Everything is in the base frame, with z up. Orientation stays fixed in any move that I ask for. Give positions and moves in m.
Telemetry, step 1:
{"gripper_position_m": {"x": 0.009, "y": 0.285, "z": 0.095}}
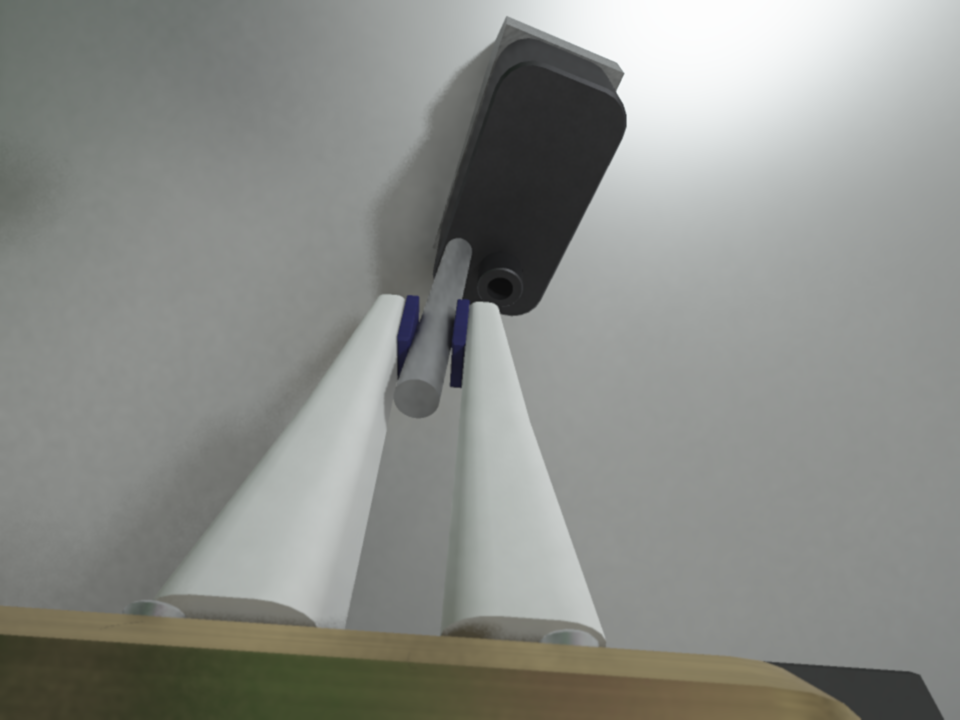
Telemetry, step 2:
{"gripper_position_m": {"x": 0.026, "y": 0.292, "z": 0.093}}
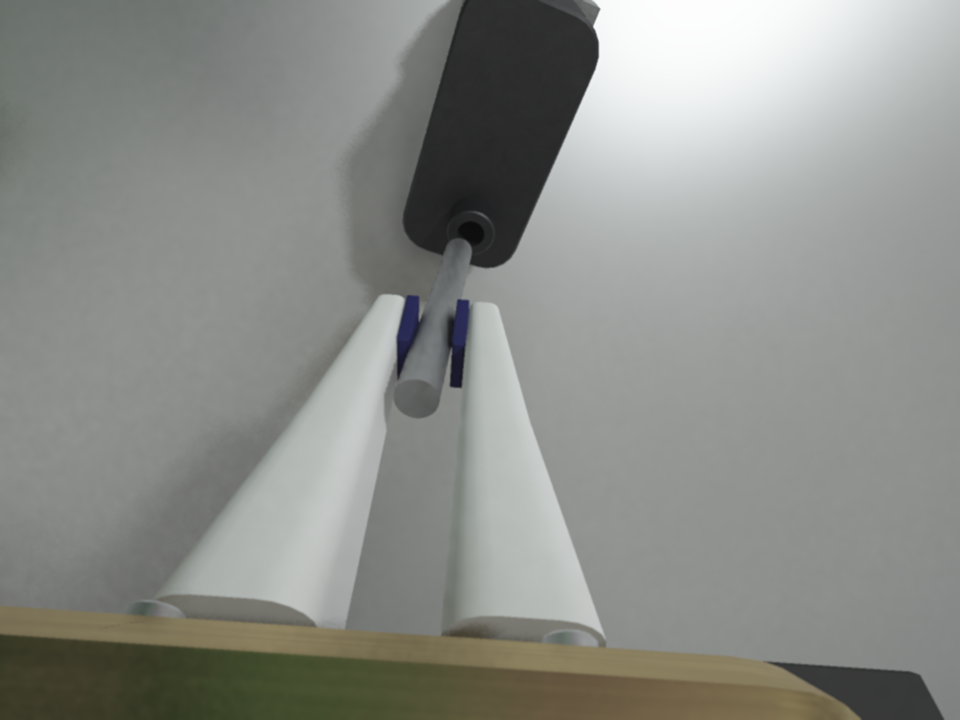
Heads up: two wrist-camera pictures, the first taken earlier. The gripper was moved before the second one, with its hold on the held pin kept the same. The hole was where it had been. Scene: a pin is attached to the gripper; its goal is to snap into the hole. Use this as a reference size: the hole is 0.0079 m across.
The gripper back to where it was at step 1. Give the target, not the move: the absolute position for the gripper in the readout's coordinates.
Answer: {"x": 0.009, "y": 0.285, "z": 0.095}
